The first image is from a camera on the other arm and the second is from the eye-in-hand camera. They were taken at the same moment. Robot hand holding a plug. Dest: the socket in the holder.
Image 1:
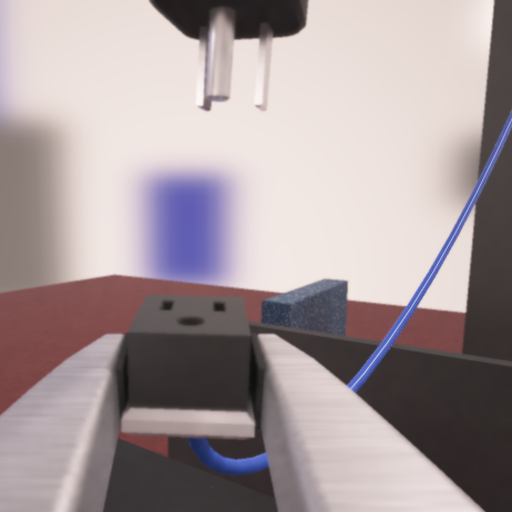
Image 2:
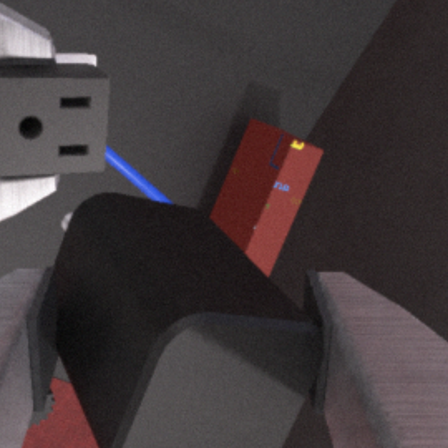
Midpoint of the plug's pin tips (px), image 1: (225, 105)
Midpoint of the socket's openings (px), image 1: (192, 312)
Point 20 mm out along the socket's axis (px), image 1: (192, 226)
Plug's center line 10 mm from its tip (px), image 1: (228, 52)
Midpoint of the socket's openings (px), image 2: (54, 127)
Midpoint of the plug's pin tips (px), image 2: (100, 226)
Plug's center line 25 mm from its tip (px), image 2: (145, 292)
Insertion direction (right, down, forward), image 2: [-0.38, -0.36, 0.86]
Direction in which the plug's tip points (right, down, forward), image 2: [-0.42, -0.39, 0.82]
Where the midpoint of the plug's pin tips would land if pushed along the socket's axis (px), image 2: (53, 151)
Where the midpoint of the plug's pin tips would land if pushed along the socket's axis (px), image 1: (220, 313)
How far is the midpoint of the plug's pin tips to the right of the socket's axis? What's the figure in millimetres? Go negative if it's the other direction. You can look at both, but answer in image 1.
+6.5
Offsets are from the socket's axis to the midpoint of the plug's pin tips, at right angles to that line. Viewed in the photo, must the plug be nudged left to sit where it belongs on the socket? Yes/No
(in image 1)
Yes
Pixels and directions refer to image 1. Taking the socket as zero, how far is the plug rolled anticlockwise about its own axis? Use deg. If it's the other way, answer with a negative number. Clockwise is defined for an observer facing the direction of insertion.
-16
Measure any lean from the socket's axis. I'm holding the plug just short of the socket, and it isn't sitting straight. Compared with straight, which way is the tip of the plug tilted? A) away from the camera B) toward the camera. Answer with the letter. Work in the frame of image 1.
B
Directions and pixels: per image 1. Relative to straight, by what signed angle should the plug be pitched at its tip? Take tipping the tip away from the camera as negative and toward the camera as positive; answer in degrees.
-3°
